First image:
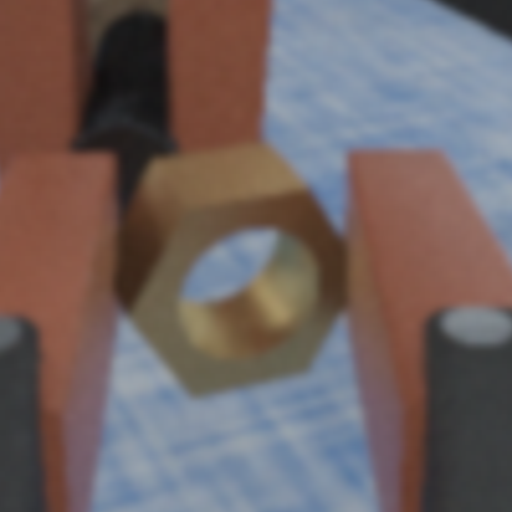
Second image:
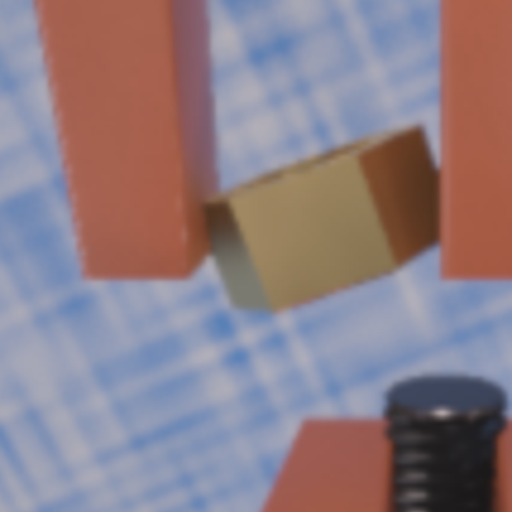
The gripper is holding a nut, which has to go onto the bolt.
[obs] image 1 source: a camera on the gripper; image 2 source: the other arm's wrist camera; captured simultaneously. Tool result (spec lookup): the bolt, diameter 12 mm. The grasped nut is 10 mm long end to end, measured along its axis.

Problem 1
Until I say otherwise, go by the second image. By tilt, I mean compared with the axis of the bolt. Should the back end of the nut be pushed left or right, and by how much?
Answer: Right, 19°
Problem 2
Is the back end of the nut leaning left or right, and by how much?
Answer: Left, 19°
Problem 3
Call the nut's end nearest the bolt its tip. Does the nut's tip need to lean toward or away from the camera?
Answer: It needs to lean away from the camera.
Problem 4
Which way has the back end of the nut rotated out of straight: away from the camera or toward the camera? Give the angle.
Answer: Away from the camera, 3°
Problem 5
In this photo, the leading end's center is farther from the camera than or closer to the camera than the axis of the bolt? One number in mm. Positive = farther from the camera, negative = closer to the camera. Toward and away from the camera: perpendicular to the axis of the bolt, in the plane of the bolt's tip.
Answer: 2.3
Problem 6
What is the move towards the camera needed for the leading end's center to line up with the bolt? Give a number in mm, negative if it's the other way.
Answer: 2.3
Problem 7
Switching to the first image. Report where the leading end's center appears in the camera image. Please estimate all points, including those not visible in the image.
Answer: [212, 241]
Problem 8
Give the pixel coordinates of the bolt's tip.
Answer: [122, 175]
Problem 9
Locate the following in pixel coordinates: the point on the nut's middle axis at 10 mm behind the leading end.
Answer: [249, 294]
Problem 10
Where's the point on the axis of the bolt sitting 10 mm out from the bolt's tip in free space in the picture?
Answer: [114, 220]
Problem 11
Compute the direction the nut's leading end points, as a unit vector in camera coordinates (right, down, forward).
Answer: [-0.35, -0.37, 0.86]
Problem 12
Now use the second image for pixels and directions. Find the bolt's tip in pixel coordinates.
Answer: [445, 391]
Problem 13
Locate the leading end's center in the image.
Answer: [345, 271]
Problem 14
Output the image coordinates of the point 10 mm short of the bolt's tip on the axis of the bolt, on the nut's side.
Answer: [445, 285]
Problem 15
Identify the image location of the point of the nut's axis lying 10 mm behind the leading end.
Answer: [306, 166]
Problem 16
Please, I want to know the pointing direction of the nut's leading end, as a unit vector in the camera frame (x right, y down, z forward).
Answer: [0.33, 0.91, 0.27]
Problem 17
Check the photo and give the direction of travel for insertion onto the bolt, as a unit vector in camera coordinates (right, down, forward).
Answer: [0.00, 0.95, 0.31]
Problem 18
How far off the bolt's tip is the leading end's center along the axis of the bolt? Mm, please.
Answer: 10.8 mm
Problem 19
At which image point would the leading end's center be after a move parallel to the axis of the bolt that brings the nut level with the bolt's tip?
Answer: [348, 385]
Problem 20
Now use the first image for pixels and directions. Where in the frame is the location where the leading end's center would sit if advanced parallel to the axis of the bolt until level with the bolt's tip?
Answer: [213, 191]
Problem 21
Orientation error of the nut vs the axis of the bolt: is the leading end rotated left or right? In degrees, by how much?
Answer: 19° left
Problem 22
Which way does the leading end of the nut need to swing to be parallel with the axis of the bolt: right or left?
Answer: right
